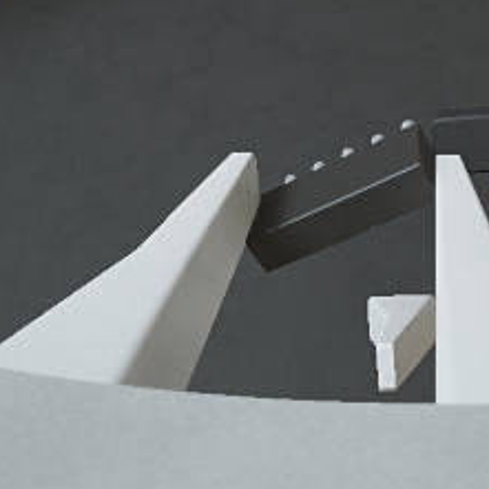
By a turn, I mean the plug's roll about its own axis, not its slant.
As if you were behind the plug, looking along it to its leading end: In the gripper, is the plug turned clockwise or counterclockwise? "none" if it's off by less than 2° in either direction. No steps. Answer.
Counterclockwise
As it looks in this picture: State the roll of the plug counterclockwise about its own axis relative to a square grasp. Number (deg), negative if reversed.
+26
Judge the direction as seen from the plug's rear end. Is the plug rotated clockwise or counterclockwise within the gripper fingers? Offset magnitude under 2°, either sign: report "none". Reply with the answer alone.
Counterclockwise
